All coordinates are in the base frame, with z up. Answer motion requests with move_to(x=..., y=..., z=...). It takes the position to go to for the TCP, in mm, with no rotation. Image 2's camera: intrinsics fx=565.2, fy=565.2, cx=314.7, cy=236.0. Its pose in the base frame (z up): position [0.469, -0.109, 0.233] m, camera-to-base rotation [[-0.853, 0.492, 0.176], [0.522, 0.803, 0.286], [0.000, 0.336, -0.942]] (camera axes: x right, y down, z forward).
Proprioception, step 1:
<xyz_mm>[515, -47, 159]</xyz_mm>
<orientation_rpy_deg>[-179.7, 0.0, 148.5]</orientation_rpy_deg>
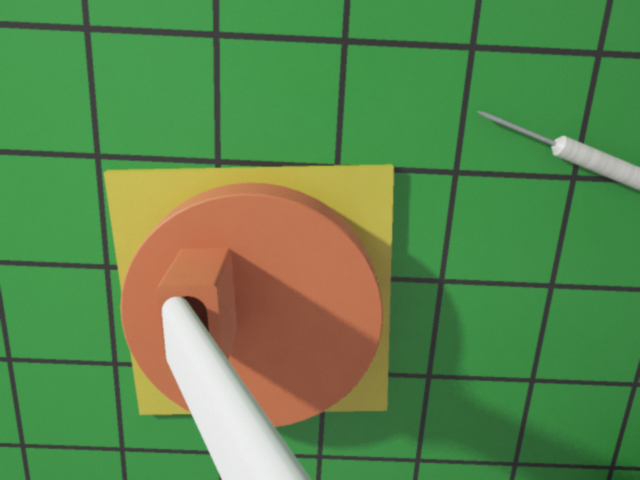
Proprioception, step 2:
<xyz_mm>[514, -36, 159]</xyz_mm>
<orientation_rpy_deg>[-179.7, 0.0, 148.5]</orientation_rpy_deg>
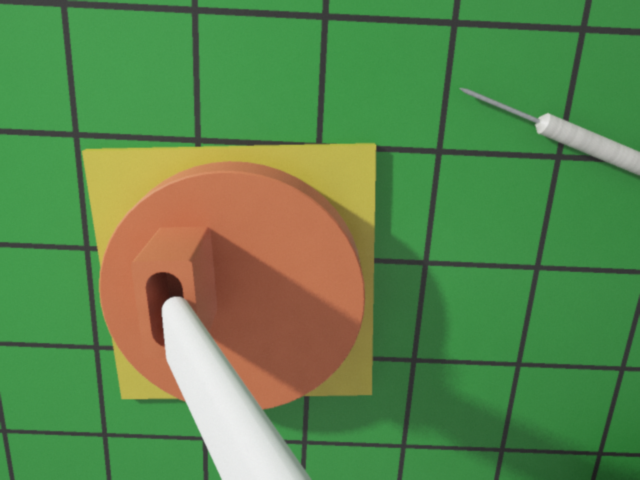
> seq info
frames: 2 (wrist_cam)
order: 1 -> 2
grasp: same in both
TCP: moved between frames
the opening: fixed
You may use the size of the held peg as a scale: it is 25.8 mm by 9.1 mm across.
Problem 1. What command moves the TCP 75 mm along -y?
move_to(x=514, y=-111, z=159)

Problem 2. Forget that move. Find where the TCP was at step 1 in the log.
[515, -47, 159]
